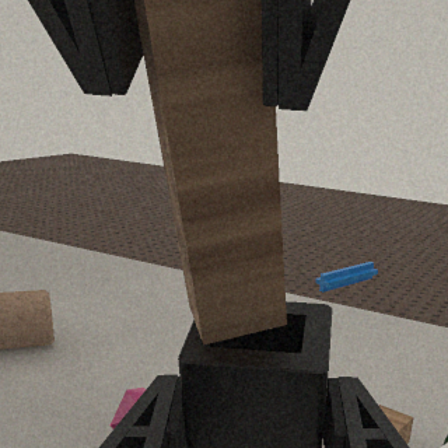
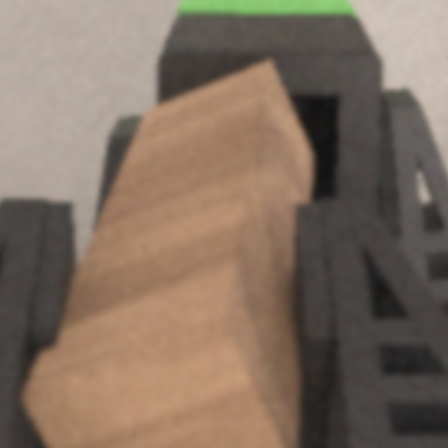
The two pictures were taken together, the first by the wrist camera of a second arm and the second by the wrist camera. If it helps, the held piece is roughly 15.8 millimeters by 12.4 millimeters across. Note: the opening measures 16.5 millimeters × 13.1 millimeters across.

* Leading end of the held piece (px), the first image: [236, 315]

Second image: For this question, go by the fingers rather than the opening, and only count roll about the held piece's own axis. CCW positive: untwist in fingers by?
-24.5°

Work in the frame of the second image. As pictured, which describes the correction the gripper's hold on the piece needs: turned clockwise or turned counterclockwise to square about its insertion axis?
It needs to be turned clockwise.
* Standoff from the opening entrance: 1.5 mm

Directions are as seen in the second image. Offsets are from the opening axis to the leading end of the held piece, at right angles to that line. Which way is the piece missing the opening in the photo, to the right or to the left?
It's missing it to the left.

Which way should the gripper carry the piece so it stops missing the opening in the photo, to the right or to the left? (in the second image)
It should carry it to the right.
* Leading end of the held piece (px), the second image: [229, 132]
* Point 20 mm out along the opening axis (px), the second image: [271, 190]
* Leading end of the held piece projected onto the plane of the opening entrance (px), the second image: [229, 130]

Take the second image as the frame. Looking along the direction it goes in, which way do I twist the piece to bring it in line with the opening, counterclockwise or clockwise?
Twist it 24.0° clockwise.
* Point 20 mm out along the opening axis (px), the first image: [260, 230]

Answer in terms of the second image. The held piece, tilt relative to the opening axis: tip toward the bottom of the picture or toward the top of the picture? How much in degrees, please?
5.8° up

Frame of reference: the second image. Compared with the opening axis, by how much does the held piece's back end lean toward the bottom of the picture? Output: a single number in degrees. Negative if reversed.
5.8
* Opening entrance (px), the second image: [269, 147]
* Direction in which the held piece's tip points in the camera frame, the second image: [0.07, -0.34, 0.94]

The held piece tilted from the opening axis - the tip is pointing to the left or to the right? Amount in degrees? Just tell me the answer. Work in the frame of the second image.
3.3° right

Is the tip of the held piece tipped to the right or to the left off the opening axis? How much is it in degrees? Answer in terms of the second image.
3.3° right
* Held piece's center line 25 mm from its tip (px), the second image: [211, 209]

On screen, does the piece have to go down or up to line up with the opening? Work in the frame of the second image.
Down

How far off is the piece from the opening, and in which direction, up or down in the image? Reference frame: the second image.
2.1 mm up
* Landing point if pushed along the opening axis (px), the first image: [237, 322]
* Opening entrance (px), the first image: [260, 330]
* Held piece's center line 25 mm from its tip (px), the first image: [222, 193]

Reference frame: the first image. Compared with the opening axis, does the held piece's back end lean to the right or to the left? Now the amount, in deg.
4.1° left

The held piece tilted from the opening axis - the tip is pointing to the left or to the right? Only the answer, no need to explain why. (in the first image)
Right

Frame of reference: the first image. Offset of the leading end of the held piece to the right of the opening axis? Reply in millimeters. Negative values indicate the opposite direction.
-4.3

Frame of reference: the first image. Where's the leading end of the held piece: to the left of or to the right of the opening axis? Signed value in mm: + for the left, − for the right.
4.3
